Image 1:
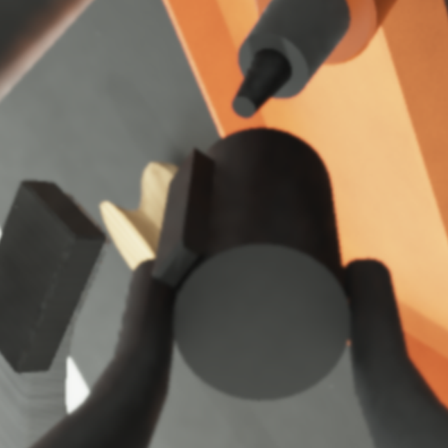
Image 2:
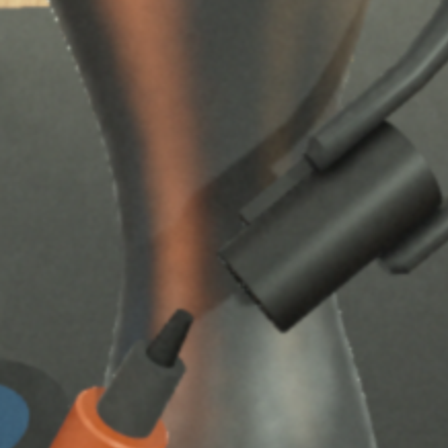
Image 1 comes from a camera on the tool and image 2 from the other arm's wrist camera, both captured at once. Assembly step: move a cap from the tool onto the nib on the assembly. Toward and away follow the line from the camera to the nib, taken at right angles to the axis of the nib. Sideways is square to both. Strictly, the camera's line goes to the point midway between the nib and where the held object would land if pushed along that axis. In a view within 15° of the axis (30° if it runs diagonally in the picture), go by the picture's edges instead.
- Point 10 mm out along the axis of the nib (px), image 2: (216, 260)
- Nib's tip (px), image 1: (243, 107)
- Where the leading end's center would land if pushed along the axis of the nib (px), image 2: (219, 343)

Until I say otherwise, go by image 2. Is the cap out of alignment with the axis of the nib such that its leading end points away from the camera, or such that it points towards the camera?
Towards
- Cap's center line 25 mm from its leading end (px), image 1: (261, 300)
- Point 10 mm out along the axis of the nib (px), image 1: (205, 160)
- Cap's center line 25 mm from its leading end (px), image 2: (382, 184)
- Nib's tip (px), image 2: (185, 314)
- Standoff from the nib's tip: 9.1 mm

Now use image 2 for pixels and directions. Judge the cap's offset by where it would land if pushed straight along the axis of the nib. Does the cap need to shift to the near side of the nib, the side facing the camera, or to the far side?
far

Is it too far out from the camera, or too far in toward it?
Too far in toward the camera, 2.4 mm.
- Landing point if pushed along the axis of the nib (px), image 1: (293, 144)
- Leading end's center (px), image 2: (249, 294)

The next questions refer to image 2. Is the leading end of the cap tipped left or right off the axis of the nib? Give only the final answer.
Left

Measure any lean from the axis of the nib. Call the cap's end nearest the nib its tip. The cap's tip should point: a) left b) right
b
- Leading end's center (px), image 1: (261, 193)
